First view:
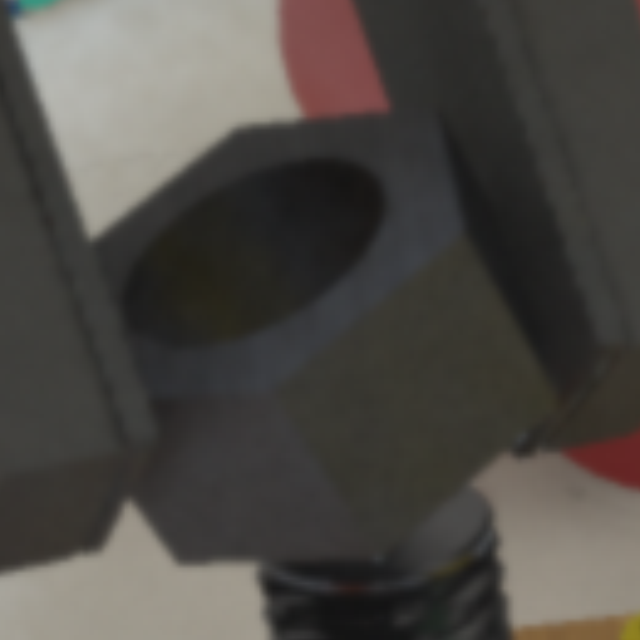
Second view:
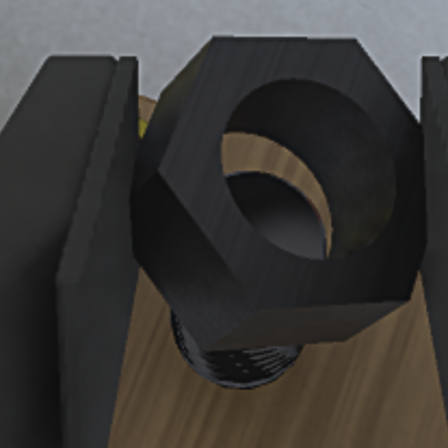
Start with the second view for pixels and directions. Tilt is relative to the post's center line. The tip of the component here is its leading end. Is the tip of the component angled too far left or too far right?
Too far left
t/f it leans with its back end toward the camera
false
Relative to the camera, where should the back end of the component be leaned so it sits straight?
Toward the camera
